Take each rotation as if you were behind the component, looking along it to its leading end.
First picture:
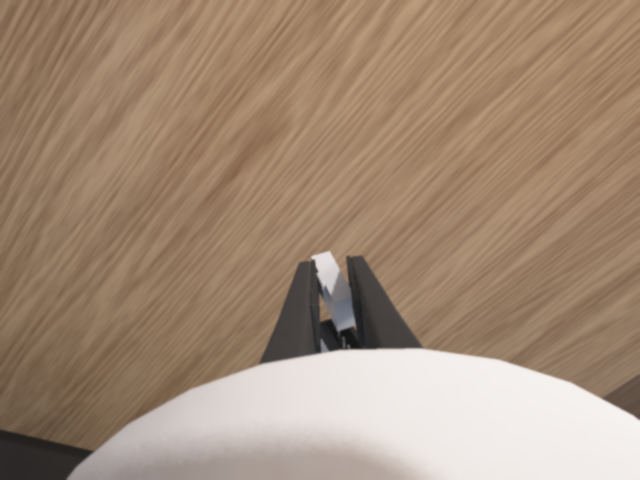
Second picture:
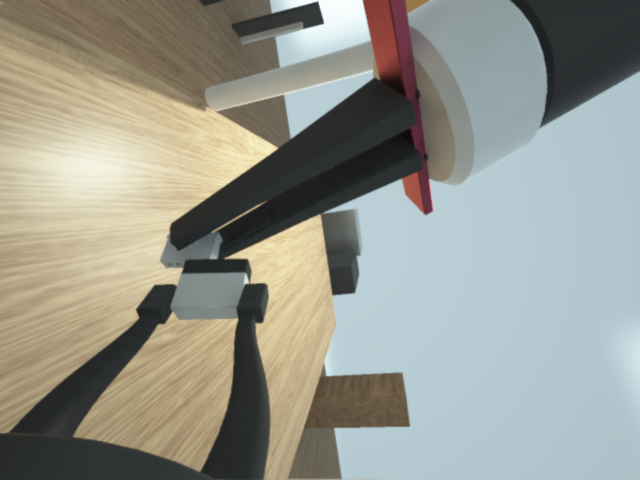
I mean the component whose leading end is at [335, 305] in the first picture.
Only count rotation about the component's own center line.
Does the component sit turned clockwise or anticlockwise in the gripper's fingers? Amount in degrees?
anticlockwise, 15°
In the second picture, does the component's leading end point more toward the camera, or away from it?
toward
